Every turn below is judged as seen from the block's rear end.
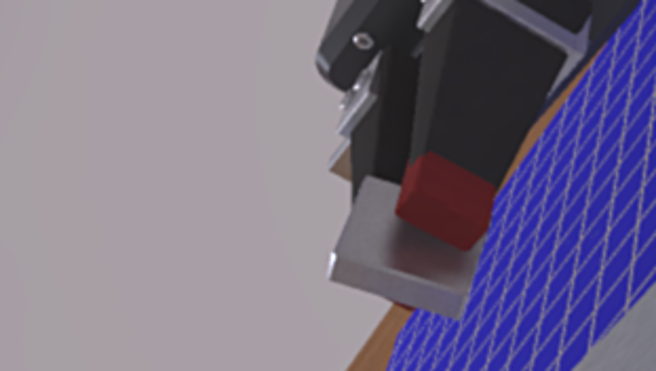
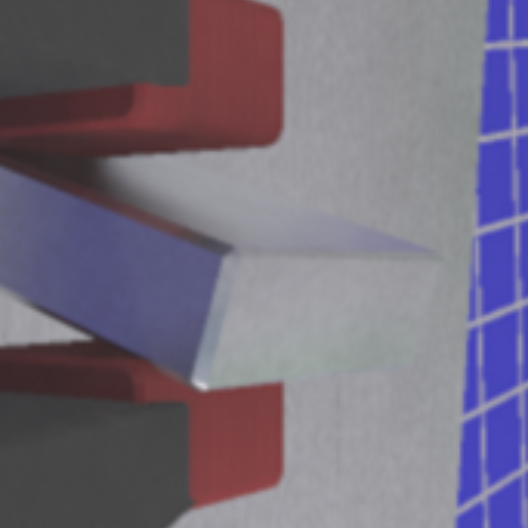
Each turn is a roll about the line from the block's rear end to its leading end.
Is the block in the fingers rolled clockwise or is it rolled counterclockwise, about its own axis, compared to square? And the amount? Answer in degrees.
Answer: 18° clockwise

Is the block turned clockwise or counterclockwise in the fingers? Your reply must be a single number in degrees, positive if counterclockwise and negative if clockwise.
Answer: -18

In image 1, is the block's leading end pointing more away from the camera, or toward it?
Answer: Toward
